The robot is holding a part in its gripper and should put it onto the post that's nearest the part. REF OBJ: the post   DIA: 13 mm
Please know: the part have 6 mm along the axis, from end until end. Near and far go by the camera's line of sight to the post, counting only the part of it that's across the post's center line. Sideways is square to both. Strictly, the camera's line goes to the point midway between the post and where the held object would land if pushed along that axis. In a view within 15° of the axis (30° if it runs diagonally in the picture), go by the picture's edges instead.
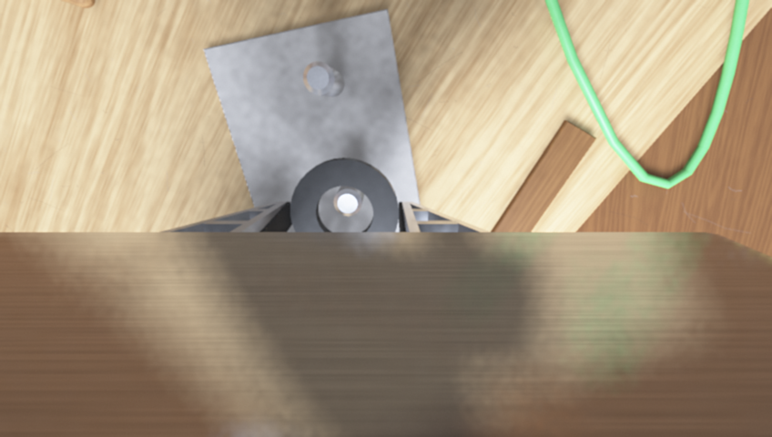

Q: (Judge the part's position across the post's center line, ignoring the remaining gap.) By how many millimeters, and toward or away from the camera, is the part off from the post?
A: 0.8 mm away from the camera.

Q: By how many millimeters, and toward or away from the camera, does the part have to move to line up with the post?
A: 0.8 mm toward the camera.
